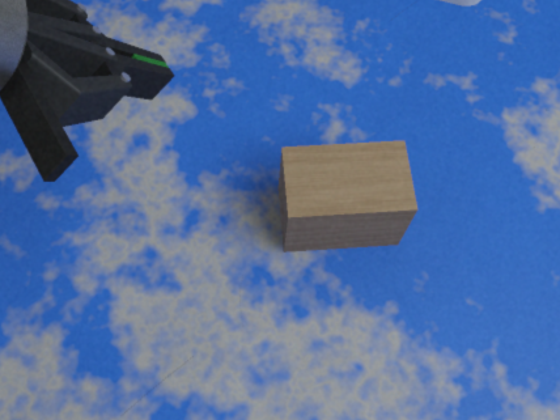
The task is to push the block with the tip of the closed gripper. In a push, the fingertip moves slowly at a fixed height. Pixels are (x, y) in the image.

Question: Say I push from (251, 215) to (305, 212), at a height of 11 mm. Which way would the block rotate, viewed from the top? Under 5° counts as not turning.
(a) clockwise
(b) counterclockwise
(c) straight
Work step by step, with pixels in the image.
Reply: In the image, it goes mostly right.
The center of mass is at (342, 198). Projected to the push's height, it's at (338, 210).
The push's line passes through the center of mass.
Pushing right, through the center of mass, slides it with almost no turn.
Answer: c
